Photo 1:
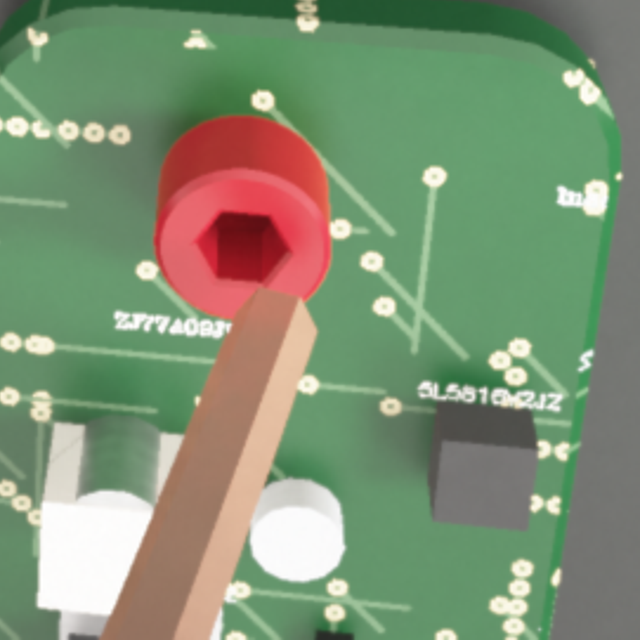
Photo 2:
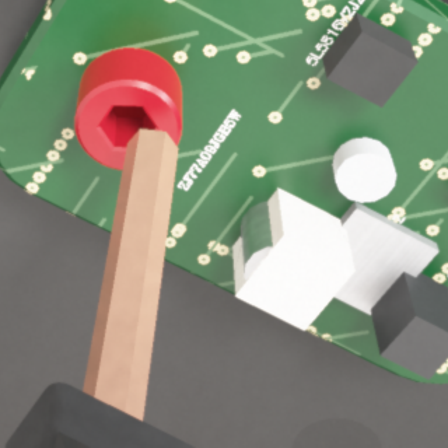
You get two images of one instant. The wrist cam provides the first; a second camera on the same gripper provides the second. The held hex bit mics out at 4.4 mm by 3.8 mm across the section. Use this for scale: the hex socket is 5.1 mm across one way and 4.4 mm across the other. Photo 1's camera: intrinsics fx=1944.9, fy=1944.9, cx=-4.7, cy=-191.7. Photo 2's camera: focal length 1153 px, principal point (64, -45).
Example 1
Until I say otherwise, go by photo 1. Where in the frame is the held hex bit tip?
(277, 318)
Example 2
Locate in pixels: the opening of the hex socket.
(241, 250)
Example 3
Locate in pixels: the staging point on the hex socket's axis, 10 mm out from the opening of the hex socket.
(240, 361)
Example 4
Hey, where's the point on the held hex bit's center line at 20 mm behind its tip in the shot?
(178, 578)
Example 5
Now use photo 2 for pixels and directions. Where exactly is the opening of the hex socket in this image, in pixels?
(127, 128)
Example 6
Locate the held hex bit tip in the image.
(153, 143)
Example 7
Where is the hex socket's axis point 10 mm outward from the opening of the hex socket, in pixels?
(122, 195)
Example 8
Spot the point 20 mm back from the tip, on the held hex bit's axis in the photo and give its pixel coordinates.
(122, 340)
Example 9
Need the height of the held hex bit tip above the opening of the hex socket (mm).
3.8 mm
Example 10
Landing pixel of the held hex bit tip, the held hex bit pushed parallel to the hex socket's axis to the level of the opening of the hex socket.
(153, 120)
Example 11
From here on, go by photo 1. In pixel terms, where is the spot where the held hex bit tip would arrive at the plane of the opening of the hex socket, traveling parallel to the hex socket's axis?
(276, 277)
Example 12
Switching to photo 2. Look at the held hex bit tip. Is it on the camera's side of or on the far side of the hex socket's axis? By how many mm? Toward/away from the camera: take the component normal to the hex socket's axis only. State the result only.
Camera's side, 1.1 mm
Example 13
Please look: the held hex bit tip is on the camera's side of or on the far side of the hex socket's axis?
Camera's side
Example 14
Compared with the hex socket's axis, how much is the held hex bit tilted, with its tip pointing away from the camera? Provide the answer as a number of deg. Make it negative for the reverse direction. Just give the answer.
-12.2
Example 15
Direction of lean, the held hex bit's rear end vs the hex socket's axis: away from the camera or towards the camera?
Away
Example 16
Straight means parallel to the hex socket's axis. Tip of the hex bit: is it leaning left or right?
Right.
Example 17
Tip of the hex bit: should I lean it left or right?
Left.
